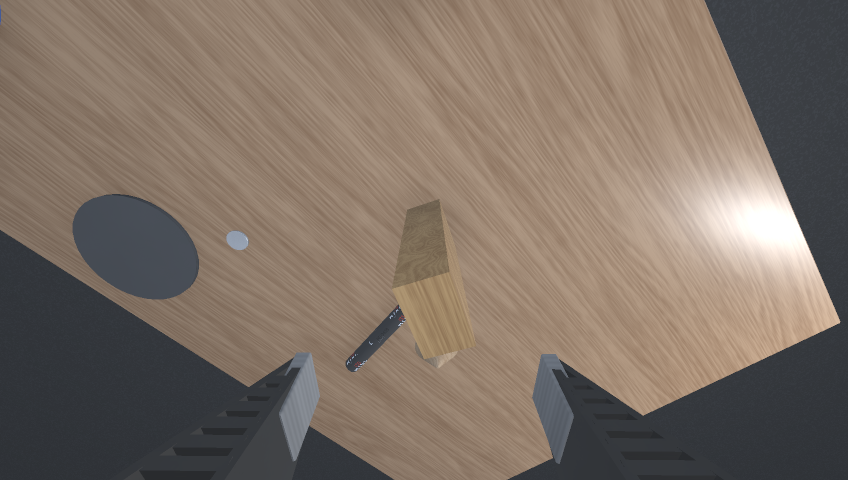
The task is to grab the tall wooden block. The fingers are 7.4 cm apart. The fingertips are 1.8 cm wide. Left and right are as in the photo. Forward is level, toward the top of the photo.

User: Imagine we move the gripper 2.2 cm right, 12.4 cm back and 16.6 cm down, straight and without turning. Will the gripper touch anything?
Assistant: Yes

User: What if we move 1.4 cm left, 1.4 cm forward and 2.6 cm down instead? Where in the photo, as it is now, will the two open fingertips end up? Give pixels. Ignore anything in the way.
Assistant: (298, 294) and (483, 295)

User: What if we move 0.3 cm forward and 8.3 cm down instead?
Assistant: (363, 255) and (489, 256)

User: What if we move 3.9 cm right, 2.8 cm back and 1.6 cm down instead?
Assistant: (429, 393) and (604, 394)

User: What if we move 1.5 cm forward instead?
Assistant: (309, 340) and (543, 341)

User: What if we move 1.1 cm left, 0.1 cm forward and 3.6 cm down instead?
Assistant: (318, 306) and (483, 307)

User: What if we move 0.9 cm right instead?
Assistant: (343, 374) and (563, 376)

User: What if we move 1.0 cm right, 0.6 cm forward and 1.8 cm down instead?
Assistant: (355, 324) and (547, 325)
